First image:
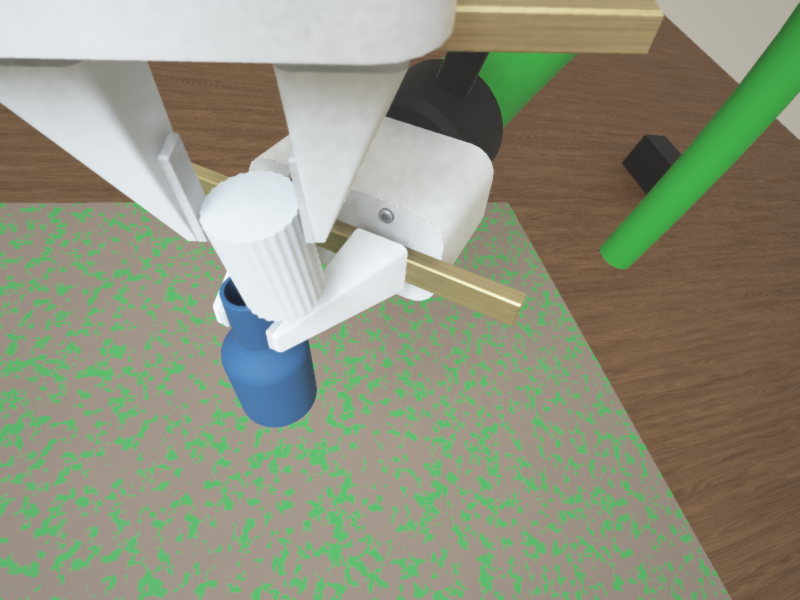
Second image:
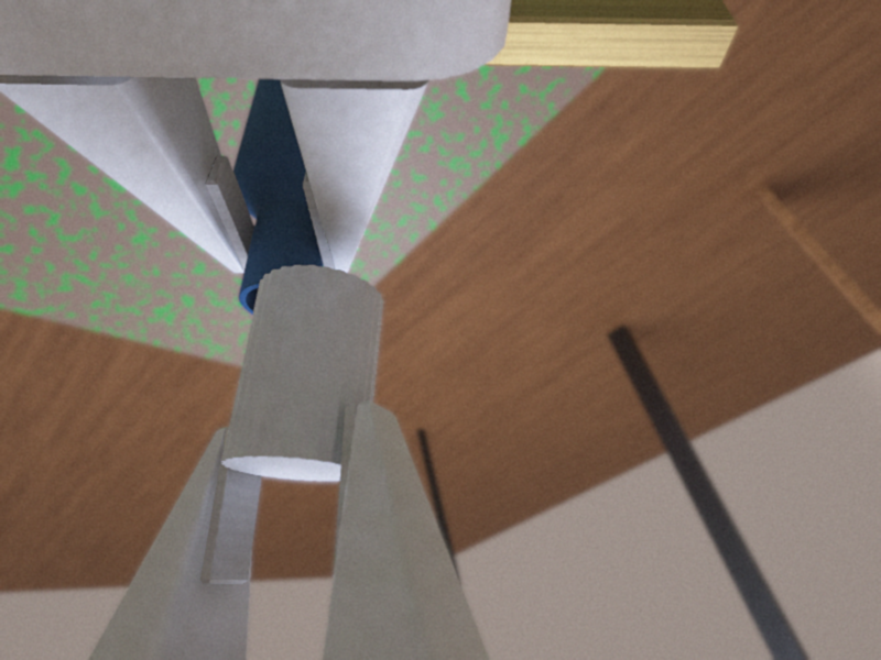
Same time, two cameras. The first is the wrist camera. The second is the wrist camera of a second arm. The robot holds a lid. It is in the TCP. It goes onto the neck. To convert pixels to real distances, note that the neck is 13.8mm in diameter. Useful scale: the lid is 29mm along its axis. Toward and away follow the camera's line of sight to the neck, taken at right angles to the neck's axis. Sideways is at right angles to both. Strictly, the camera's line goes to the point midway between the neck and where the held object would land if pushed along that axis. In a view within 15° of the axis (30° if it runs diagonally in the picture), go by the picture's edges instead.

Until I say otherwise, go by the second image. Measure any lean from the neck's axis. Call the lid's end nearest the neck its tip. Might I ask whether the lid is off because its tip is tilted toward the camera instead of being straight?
Yes
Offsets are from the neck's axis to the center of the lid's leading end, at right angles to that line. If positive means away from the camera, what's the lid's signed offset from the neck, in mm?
-6.9 mm
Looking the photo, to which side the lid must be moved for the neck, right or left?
Left
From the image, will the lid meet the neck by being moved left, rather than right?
Yes
